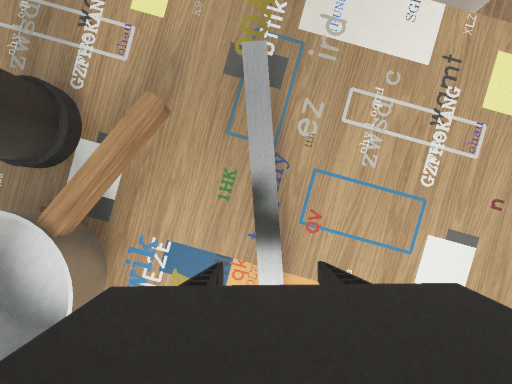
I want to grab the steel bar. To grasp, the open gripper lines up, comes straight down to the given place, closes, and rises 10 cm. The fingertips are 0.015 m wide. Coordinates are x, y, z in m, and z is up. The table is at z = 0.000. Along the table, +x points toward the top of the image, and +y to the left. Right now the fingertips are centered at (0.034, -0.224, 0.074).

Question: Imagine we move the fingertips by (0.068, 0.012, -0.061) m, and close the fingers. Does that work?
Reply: Yes.

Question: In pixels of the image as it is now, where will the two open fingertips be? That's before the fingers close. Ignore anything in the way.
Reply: (220, 182) and (288, 181)

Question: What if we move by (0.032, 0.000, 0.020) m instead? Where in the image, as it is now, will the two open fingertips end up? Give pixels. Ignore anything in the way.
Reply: (218, 235) and (326, 234)

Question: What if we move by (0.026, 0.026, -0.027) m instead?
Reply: (197, 229) and (278, 228)

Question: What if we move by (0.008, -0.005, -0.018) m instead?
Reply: (233, 254) and (317, 253)

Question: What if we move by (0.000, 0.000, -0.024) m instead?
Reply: (227, 261) and (309, 260)

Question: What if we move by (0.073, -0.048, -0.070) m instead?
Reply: (278, 177) and (344, 177)

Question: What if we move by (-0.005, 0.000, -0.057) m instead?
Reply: (231, 255) and (301, 254)

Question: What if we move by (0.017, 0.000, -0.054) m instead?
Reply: (231, 234) and (301, 233)
